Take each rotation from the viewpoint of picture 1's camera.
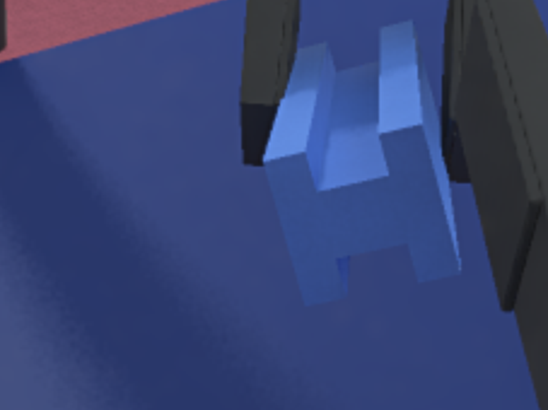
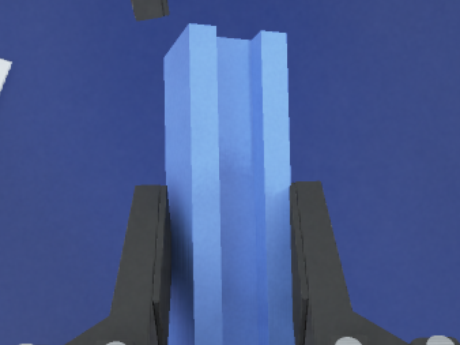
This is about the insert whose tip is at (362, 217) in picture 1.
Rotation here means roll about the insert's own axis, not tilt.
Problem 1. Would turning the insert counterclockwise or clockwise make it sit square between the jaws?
Clockwise
